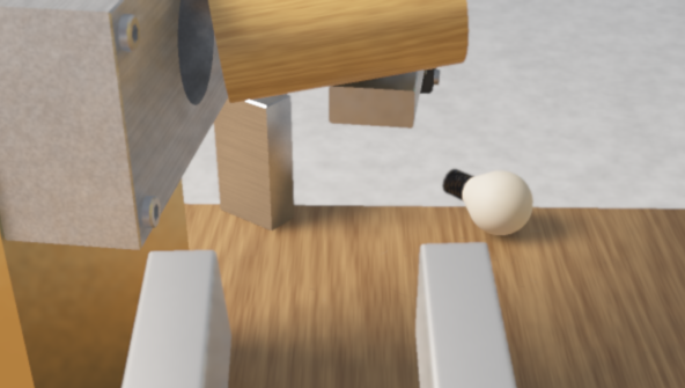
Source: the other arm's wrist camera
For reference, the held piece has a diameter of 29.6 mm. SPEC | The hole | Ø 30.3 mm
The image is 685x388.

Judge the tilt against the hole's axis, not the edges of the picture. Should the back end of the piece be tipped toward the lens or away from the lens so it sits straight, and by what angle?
Toward the lens, 12°
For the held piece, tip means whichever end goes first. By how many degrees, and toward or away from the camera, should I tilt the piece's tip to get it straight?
12 degrees, away from the camera.
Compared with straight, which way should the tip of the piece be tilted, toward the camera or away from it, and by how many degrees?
Away from the camera, 12°
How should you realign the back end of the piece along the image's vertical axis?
Tilt it down
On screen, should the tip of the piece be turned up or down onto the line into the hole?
up
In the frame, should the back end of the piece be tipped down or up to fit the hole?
down
